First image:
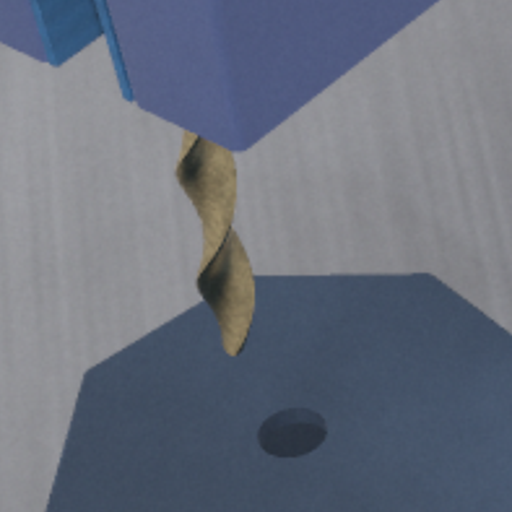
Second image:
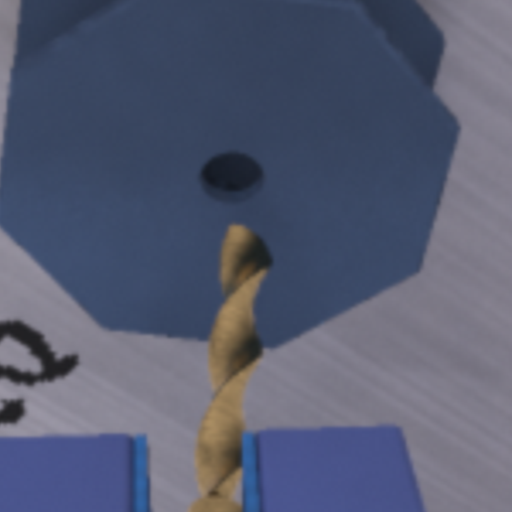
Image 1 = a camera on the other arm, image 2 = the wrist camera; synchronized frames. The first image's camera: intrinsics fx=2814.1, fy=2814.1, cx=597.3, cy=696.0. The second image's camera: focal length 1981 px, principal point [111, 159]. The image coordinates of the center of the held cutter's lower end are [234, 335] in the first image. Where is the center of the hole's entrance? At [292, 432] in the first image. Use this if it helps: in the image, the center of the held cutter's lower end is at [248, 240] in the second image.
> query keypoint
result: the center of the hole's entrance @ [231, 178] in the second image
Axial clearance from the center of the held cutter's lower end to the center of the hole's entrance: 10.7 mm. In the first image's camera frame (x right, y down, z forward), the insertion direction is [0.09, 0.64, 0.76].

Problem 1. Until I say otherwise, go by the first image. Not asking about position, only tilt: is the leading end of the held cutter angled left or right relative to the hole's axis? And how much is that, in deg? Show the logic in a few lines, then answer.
Leading end at [234, 335]
10 mm back along its center line: [216, 232]
If it were straight, that would be at [206, 227]
The difference has a component of 8.1 px right
At about 14.68 px/mm, that's 8.1 / 14.68 = 0.6 mm
Its back end leans asin(0.6 / 10) = 3° that way, so its leading end points left
Final answer: Left, 3 degrees

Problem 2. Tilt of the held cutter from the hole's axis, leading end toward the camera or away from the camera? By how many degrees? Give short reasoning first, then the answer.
If it were straight, the held cutter would be seen about 49° from end-on
It's seen about 45° from end-on
Its back end leans 49 - 45 = 4° toward the camera, so its leading end points away from the camera
Final answer: Away, 4 degrees

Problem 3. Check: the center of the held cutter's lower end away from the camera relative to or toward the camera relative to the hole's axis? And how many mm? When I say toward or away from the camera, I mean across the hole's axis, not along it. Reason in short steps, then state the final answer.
The first image: leading end at [234, 335], hole at [292, 432]
The second image: leading end at [248, 240], hole at [231, 178]
Let g be the gap along the axis, d the offset away from the first image's camera, and s the offset to the right in the first image
s ≈ -2.4 mm
In the first image it looks 7.6 mm out along the axis: 0.73 g + 0.68 d + 0.01 s = 7.6
In the second image it looks 1.2 mm across the axis (right is positive): 0.8 d - 0.6 s = 1.2
Solving: g = 10.7 mm, d = -0.3 mm
Final answer: Toward, 0.3 mm

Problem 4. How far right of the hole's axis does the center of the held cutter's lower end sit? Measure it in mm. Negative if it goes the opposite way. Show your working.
Leading end at [234, 335], hole at [292, 432]
Gap along the axis ≈ 10.7 mm
Pushed straight in, it lands at [261, 442]
Its miss has a component of 32.6 px left
Scale that way ≈ 13.54 px/mm
Offset = 32.6 / 13.54 = 2.4 mm
Final answer: -2.4
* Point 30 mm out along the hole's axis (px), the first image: [214, 108]
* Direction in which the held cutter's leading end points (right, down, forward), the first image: [0.02, 0.60, 0.80]
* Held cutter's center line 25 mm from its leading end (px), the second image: [221, 476]
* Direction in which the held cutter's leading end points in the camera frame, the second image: [0.13, -0.60, 0.79]
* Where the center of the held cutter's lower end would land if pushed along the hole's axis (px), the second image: [246, 157]

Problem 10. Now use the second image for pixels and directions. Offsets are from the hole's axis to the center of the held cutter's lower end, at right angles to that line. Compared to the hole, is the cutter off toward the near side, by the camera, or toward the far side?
Toward the near side, 2.1 mm.

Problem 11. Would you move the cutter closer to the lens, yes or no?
No
